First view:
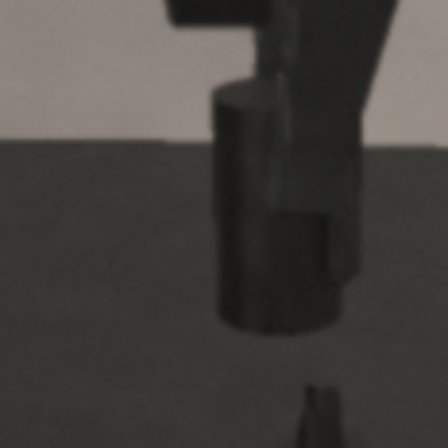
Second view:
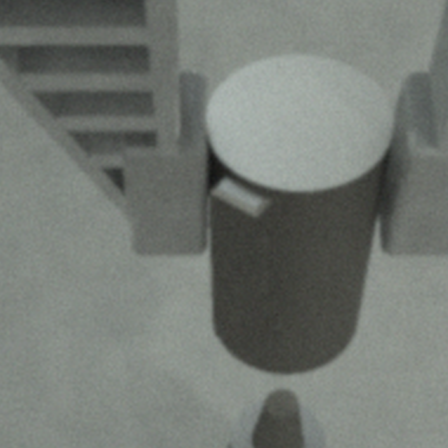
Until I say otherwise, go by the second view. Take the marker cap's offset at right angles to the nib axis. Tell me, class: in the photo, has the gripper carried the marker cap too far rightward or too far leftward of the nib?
It has carried it too far leftward.
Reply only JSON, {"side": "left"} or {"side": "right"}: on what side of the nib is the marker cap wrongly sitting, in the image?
{"side": "left"}
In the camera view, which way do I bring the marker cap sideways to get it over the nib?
To the right
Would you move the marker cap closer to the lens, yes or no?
Yes
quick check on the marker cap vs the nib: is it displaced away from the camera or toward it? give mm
away from the camera, 6.2 mm
